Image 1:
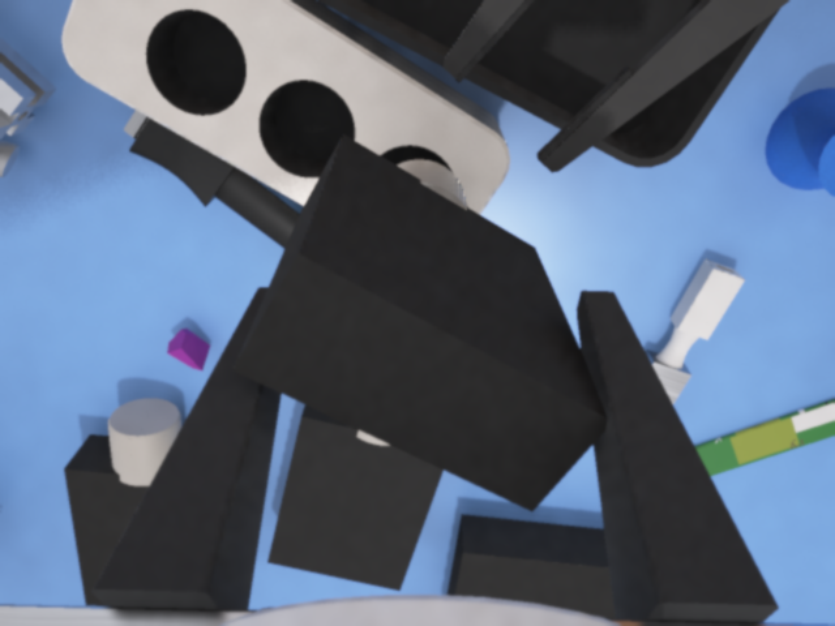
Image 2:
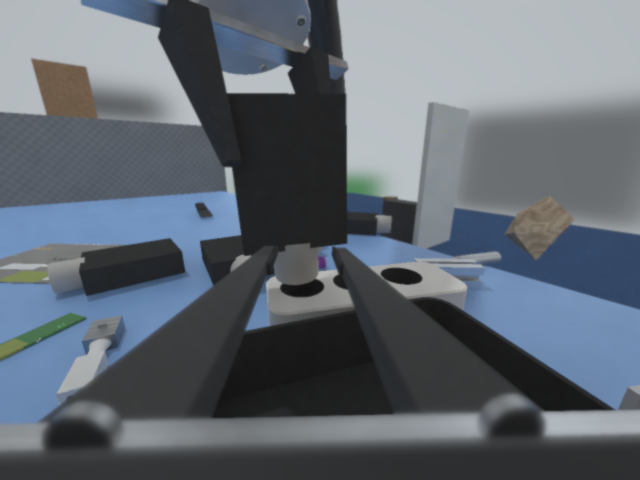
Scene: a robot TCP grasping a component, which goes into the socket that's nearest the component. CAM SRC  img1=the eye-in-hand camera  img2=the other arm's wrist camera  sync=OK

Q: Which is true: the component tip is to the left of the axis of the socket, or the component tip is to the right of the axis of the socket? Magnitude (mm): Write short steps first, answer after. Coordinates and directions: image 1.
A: Tip at (419, 204), socket at (410, 192)
Gap along the axis ≈ 8.1 mm
Pushed straight in, it lands at (419, 196)
Its miss has a component of 10.2 px right
Scale that way ≈ 3.49 px/mm
Offset = 10.2 / 3.49 = 2.9 mm
Answer: Right, 2.9 mm
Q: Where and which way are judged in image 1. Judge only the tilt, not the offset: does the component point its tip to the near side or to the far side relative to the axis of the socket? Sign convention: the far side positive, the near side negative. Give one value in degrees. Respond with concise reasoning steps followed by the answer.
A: If it were straight, the component would be seen about 17° from end-on
It's seen about 18° from end-on
Its rear end leans 18 - 17 = 1° to the far side, so its tip points to the near side
Answer: -1
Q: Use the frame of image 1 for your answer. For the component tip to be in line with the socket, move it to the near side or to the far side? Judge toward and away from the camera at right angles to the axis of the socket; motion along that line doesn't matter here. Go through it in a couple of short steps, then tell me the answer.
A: Image 1: tip at (419, 204), socket at (410, 192)
Image 2: tip at (297, 275), socket at (302, 286)
Let g be the gap along the axis, d the offset away from image 1's camera, and s the offset to the right in image 1
s ≈ 2.9 mm
In image 1 it looks 3.1 mm out along the axis: 0.28 g + 0.96 d - 0.03 s = 3.1
In image 2 it looks 6.8 mm out along the axis: 0.89 g + 0.38 d - 0.26 s = 6.8
Solving: g = 8.1 mm, d = 1.0 mm
Answer: Near side
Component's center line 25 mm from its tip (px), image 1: (420, 237)
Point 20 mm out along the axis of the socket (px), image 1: (407, 213)
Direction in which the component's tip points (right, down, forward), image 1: [-0.01, -0.46, 0.89]
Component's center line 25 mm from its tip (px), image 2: (294, 234)
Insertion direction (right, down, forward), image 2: [0.00, 0.95, 0.30]
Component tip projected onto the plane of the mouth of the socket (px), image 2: (297, 287)
